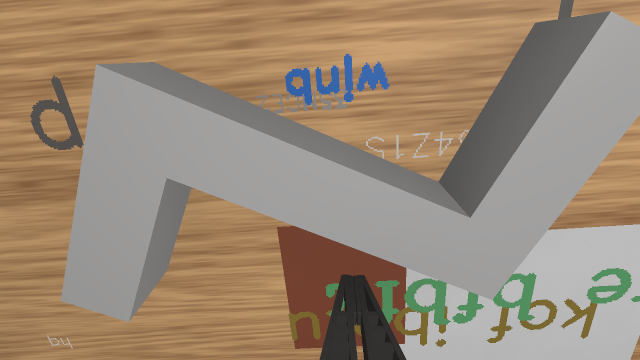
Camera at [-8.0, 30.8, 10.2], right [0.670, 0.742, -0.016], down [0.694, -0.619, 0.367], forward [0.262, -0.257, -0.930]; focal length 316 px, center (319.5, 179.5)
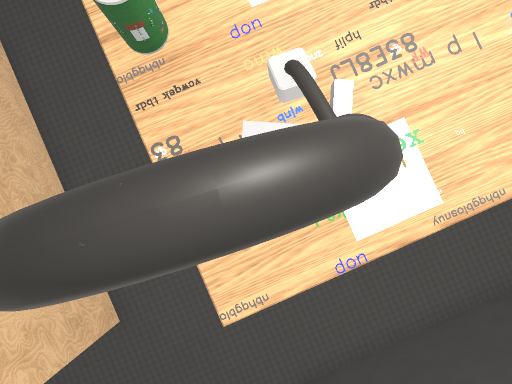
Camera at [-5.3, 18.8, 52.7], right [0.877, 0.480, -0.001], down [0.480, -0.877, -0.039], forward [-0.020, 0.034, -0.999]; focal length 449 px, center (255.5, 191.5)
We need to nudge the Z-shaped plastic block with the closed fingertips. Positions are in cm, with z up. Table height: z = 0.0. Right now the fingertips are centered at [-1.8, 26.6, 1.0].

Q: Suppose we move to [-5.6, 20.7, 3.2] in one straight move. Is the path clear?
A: Yes.

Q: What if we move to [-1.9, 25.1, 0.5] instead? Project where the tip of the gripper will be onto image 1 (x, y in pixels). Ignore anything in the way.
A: [319, 291]
